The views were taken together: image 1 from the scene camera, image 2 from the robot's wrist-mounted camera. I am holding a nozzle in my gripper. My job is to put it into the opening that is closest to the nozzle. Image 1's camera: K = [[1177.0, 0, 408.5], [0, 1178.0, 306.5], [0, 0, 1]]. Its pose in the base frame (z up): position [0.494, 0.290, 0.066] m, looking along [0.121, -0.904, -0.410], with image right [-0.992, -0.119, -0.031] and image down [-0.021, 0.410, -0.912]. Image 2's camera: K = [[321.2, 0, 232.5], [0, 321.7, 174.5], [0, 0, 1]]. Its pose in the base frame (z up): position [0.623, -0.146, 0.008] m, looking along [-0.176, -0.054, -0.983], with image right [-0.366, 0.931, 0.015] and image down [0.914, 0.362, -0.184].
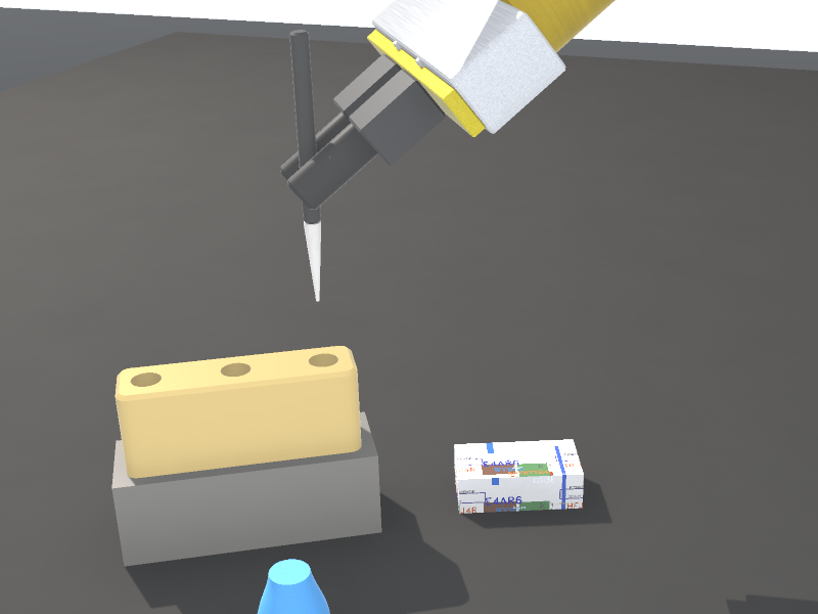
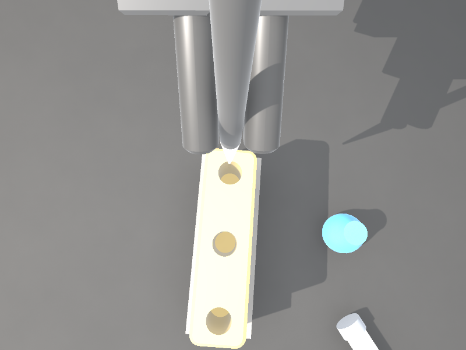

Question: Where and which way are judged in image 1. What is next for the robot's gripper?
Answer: It's lined up and straight, so guide it straight in.
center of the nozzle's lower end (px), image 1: (317, 300)
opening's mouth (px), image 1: (323, 360)
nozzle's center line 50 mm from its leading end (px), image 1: (310, 188)
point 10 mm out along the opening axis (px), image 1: (322, 339)
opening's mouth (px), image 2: (230, 172)
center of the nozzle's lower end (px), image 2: (229, 162)
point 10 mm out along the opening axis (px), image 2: (230, 169)
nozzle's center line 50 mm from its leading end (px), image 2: (230, 125)
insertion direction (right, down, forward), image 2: [-0.01, 0.18, 0.98]
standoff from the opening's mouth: 28 mm
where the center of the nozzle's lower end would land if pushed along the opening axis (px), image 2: (229, 173)
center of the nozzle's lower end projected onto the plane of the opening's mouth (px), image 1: (321, 360)
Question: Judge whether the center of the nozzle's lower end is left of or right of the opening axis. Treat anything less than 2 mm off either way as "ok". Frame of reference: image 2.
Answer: ok
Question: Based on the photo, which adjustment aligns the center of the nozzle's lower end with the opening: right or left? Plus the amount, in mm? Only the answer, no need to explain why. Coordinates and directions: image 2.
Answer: 0 mm
